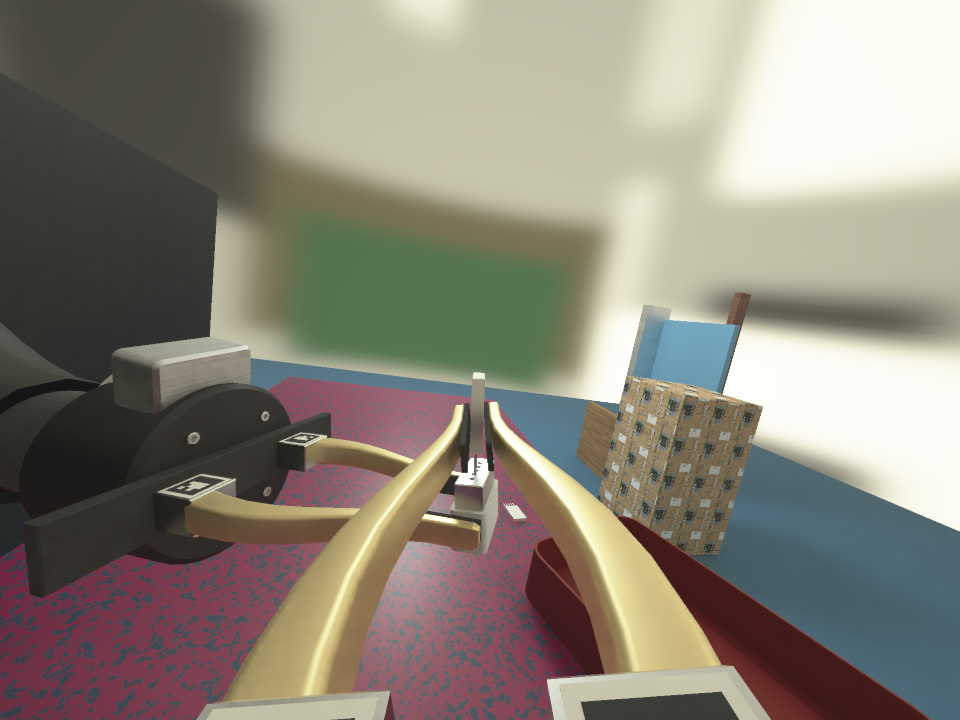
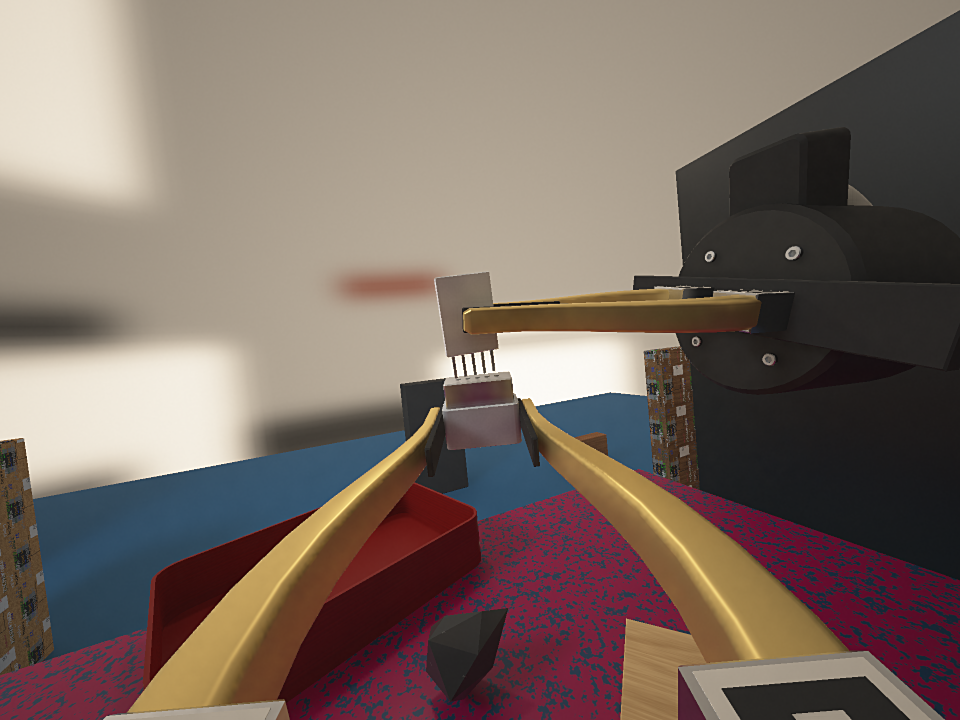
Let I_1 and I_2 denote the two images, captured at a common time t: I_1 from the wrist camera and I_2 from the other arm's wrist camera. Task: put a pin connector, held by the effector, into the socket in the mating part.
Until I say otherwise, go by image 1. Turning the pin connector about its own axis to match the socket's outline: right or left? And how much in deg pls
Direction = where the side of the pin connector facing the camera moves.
left, 12.6°

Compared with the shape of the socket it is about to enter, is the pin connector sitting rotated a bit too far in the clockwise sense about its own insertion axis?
No

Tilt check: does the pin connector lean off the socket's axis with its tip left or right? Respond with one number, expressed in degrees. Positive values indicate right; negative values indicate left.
-2.1

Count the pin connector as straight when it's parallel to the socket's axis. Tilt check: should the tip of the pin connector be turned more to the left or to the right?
right

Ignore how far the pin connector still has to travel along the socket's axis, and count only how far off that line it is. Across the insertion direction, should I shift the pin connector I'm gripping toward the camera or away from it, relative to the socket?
I should shift it toward the camera.

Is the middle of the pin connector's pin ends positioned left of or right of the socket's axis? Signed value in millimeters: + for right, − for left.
-0.3

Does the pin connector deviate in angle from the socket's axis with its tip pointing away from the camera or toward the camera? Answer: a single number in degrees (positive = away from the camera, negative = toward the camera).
-1.2

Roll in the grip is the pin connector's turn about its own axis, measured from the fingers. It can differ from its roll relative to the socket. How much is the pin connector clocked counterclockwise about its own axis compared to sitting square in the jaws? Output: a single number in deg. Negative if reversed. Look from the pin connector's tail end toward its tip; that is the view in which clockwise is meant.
0.1
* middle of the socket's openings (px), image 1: (476, 470)
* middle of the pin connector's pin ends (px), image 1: (475, 466)
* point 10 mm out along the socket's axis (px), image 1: (476, 445)
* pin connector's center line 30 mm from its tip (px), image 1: (478, 388)
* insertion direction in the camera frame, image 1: [0.00, 1.00, 0.10]
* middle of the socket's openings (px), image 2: (477, 377)
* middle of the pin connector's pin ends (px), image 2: (475, 374)
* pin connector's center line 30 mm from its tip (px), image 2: (463, 290)
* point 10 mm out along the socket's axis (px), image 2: (474, 350)
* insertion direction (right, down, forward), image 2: [0.10, 0.97, 0.21]
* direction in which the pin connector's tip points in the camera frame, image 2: [0.13, 0.98, 0.18]
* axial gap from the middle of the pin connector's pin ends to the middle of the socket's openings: 1.3 mm
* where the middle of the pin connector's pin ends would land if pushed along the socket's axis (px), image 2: (475, 378)
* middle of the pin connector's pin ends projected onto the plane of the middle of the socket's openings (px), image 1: (475, 469)

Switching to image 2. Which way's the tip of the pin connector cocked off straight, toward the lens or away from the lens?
Toward

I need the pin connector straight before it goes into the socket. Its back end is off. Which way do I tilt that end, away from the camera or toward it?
Toward the camera.
